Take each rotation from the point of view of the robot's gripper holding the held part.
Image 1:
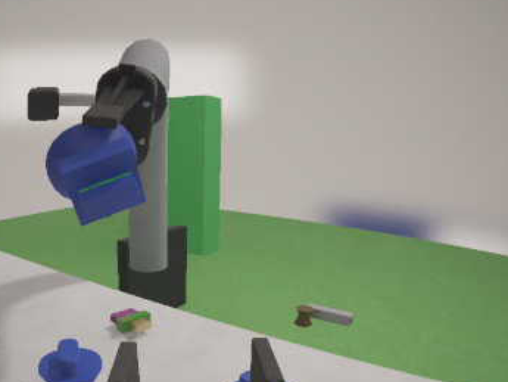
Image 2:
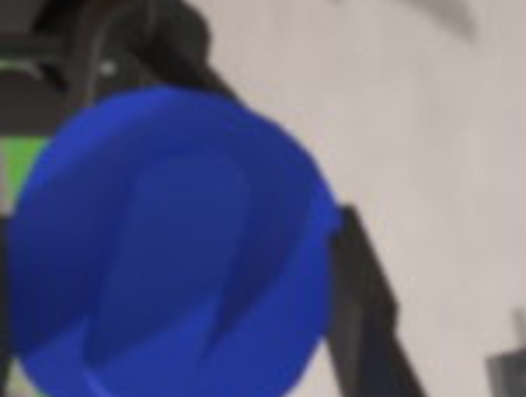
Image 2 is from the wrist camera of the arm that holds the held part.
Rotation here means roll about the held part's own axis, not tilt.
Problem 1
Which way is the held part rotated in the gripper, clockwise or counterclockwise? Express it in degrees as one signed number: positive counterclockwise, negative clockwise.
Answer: -19
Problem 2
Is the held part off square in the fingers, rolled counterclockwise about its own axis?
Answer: no
